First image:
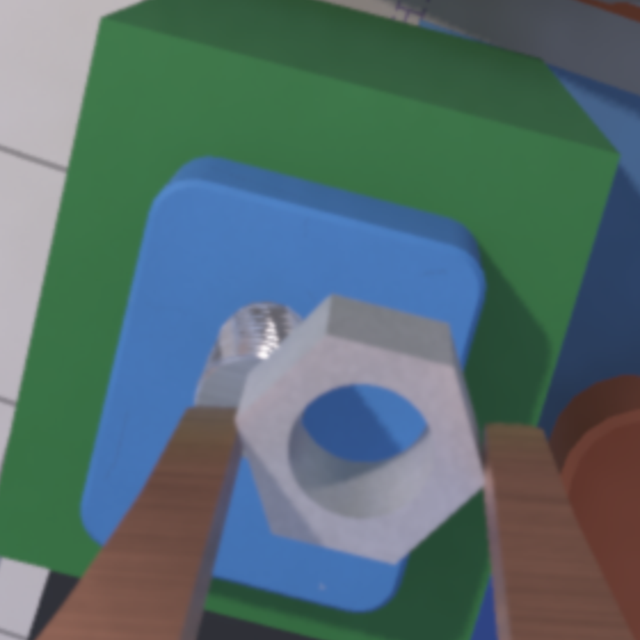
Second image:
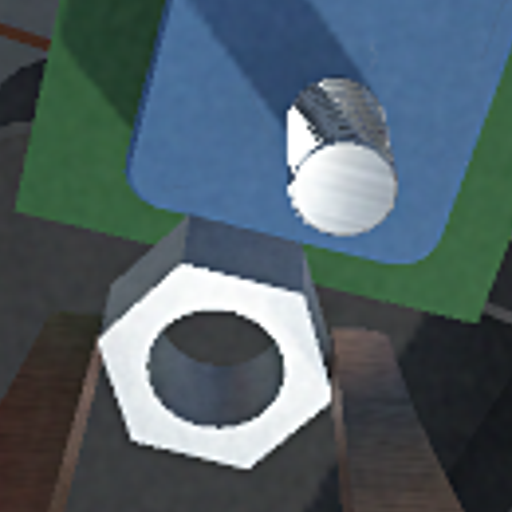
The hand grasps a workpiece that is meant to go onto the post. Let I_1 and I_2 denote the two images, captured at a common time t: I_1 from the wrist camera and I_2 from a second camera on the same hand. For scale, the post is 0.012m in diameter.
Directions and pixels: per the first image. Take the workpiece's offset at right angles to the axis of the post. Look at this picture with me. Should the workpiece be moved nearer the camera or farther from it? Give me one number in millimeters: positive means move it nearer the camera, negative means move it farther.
-9 mm
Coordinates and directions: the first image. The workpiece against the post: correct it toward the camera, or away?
away
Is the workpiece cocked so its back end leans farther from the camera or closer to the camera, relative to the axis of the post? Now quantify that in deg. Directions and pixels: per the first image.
2° farther
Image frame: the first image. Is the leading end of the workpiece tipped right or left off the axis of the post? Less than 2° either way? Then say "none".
none
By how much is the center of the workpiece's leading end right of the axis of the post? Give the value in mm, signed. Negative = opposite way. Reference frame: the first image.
11
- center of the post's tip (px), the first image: [247, 408]
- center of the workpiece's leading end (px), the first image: [364, 400]
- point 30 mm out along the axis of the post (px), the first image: [202, 554]
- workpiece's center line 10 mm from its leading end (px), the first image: [361, 451]
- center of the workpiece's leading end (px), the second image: [220, 311]
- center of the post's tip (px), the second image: [344, 189]
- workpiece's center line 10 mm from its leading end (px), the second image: [215, 368]
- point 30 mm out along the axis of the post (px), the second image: [364, 355]
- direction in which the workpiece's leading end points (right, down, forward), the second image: [0.05, -0.33, 0.94]
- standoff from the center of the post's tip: 13 mm
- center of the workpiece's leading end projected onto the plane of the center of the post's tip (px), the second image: [225, 242]
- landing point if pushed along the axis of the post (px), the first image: [368, 350]
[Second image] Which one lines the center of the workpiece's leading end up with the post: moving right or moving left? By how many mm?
13 mm right
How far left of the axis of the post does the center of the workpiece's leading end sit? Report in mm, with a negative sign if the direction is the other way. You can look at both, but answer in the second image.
13
